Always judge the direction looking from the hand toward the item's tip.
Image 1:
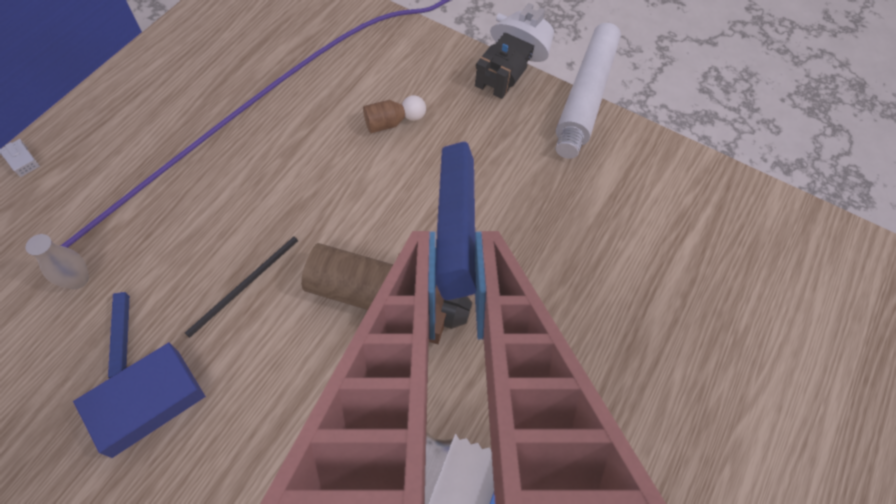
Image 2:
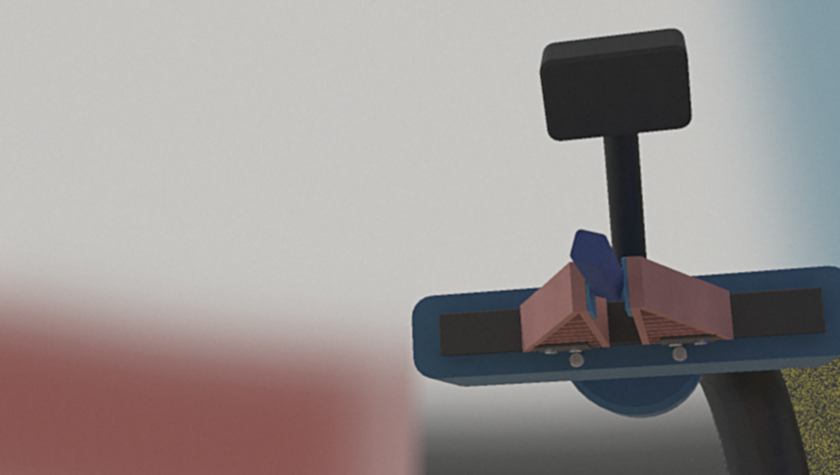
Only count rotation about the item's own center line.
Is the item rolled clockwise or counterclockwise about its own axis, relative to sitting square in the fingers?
Counterclockwise
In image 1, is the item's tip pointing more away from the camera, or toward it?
Away
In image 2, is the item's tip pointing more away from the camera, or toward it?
Toward
